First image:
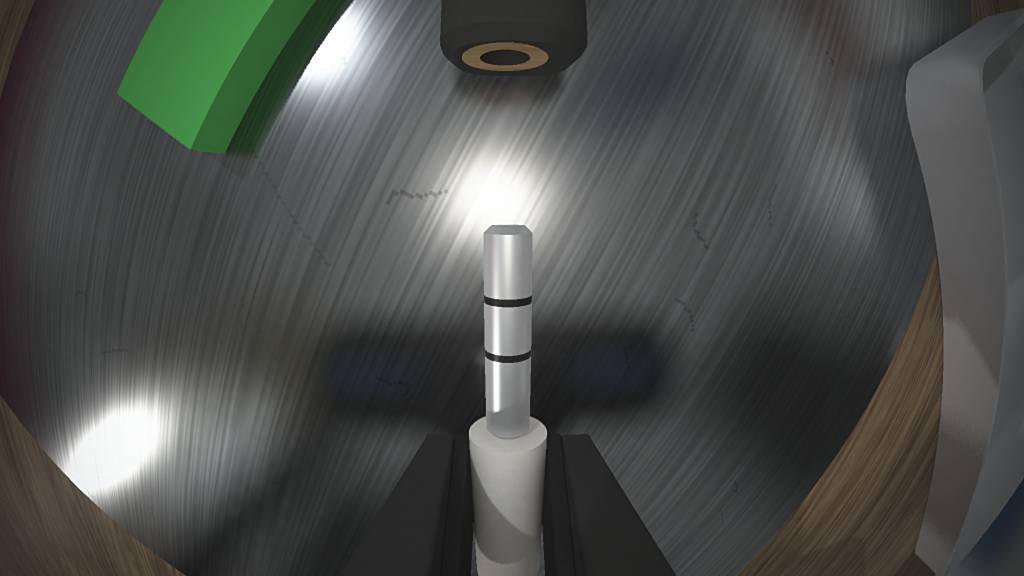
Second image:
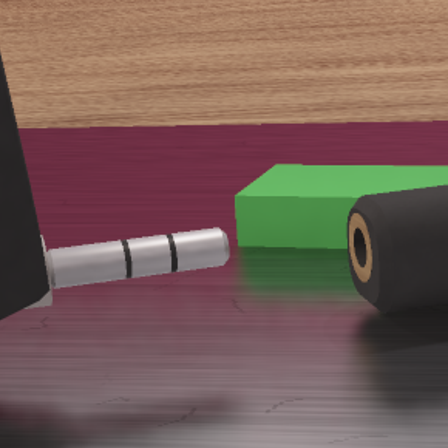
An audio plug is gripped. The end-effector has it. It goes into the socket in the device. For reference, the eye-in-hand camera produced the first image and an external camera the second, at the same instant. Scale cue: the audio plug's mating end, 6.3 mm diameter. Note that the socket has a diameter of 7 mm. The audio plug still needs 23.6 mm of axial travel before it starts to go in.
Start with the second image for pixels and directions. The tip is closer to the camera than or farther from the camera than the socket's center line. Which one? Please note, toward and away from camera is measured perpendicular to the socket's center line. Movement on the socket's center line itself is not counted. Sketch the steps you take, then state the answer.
The second image: tip at x=226, y=245, socket at x=360, y=247
The first image: tip at x=507, y=225, socket at x=505, y=57
Let g be the gap along the axis, d the offset away from the second image's camera, and s the offset downward in the second image
s ≈ -3.3 mm
In the second image it looks 22.1 mm out along the axis: 0.95 g + 0.3 d = 22.1
In the first image it looks 0.4 mm across the axis (right is positive): -0.97 d + 0.25 s = 0.4
Solving: g = 23.7 mm, d = -1.3 mm
So: Closer

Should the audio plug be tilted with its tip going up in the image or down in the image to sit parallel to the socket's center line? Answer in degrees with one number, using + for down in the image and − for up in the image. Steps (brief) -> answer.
Tip at x=226, y=245
20 mm back along its center line: x=107, y=261
If it were straight, that would be at x=107, y=261
The difference has a component of 0.0 px up in the image
At about 6.14 px/mm, that's 0.0 / 6.14 = 0.0 mm
Its rear end leans asin(0.0 / 20) = 0° that way
So: 0

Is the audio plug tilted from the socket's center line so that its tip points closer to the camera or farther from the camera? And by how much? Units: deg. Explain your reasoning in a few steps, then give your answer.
If it were straight, the audio plug would be seen about 78° from end-on
It's seen about 78° from end-on
Its rear end leans 78 - 78 = 0°
So: 0°
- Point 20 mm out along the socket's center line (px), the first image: x=505, y=197
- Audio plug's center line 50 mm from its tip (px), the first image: x=507, y=525
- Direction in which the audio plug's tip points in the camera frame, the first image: [0.00, -0.98, -0.20]
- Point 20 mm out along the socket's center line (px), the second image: x=247, y=263
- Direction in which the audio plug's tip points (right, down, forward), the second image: [0.95, -0.14, 0.26]
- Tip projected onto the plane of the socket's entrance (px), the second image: x=359, y=228
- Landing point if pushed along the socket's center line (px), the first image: x=507, y=49
